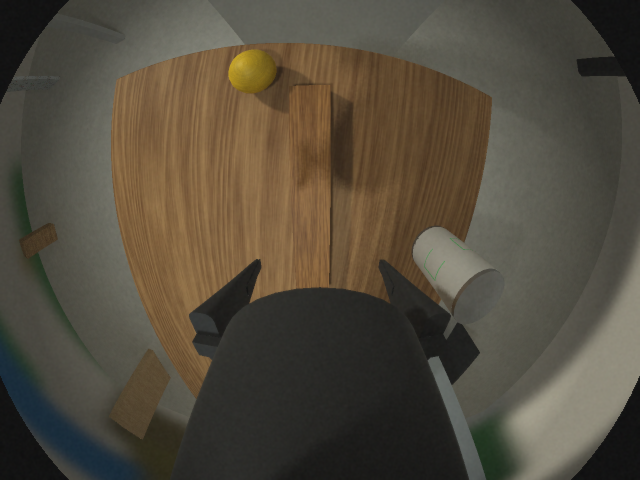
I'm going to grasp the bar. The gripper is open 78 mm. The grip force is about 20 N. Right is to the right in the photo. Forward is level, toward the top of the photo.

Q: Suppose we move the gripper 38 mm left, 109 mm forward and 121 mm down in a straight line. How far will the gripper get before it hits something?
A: About 152 mm
